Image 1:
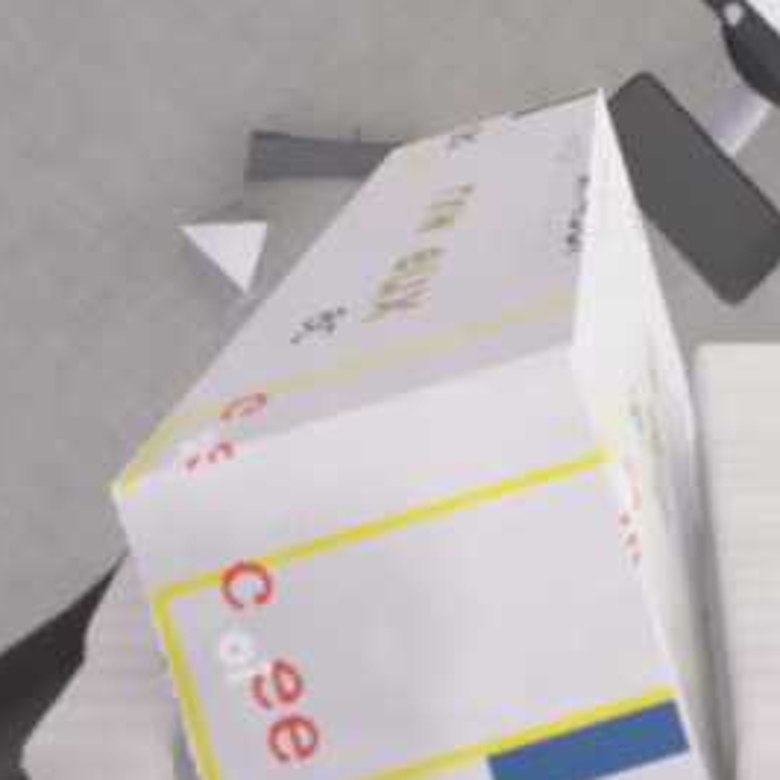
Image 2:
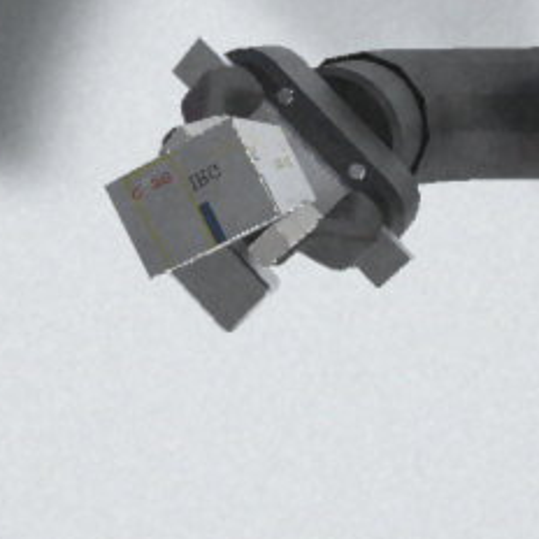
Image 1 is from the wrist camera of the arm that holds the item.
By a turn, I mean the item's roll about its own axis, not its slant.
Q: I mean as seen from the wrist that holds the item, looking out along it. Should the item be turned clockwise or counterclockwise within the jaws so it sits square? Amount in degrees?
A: 17° clockwise

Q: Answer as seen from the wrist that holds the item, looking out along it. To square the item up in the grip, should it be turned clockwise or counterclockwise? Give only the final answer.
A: clockwise

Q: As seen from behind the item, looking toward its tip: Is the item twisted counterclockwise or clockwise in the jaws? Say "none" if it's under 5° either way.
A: counterclockwise

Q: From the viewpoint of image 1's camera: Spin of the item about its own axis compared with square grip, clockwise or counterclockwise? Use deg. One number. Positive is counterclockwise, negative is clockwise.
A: 17

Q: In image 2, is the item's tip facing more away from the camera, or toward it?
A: toward
